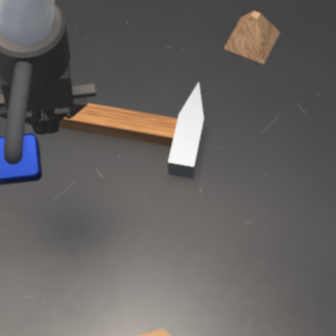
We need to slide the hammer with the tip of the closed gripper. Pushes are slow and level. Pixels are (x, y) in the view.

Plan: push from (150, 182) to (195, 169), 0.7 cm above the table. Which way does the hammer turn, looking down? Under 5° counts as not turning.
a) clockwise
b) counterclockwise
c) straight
b
